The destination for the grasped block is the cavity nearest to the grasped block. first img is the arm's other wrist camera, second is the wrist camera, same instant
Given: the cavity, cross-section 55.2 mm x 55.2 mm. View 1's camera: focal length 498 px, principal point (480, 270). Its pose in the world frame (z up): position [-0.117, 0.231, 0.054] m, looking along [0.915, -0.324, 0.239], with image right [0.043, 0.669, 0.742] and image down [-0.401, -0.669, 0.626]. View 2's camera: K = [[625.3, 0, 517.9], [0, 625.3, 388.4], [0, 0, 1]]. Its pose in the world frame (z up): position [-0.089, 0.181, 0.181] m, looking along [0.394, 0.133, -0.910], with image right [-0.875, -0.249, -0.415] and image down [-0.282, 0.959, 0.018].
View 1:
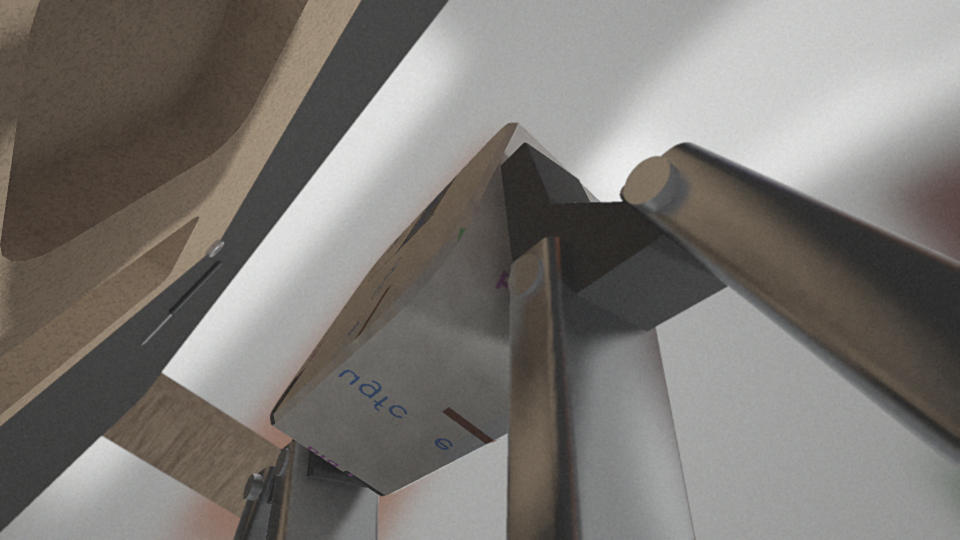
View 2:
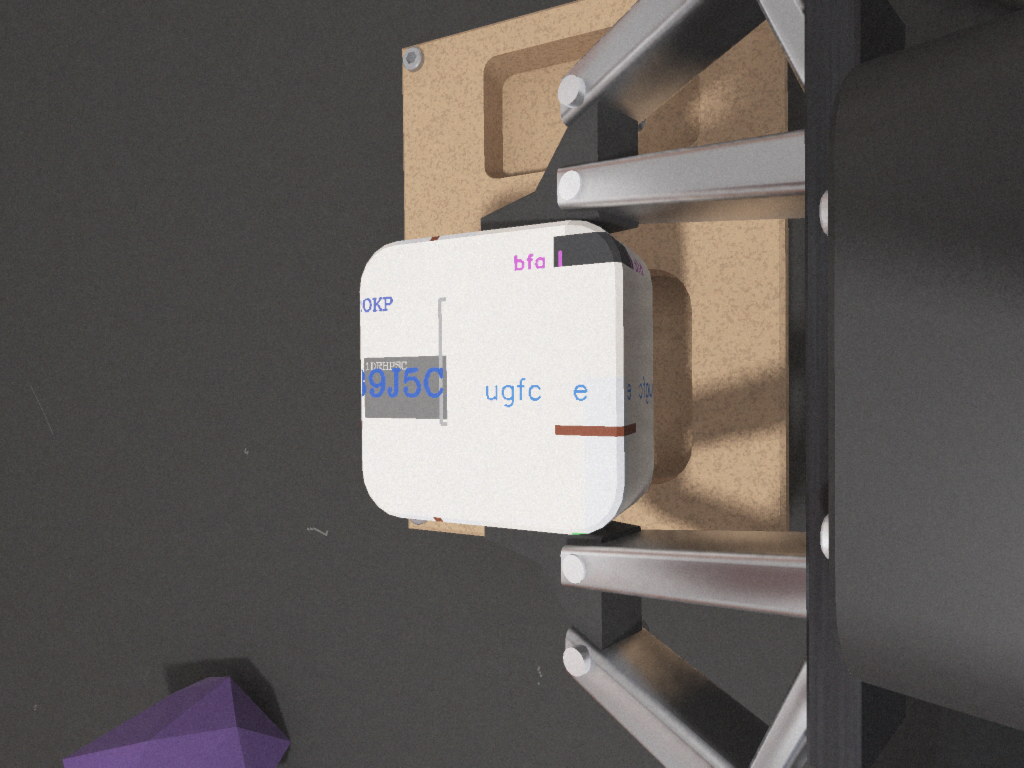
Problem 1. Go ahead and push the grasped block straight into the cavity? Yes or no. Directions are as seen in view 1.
Yes. It's lined up and straight, so slide it straight in.
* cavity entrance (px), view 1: (187, 85)
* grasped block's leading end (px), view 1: (394, 260)
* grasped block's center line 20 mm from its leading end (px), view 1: (482, 331)
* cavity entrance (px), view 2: (586, 377)
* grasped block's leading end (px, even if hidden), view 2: (530, 378)
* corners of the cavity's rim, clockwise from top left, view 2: (492, 281), (691, 265), (692, 487), (494, 475)
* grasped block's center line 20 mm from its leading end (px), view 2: (485, 379)
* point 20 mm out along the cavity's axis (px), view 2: (559, 377)
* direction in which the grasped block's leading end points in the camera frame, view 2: [0.42, -0.02, 0.91]
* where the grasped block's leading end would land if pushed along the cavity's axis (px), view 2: (591, 378)
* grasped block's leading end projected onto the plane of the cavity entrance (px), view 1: (180, 88)
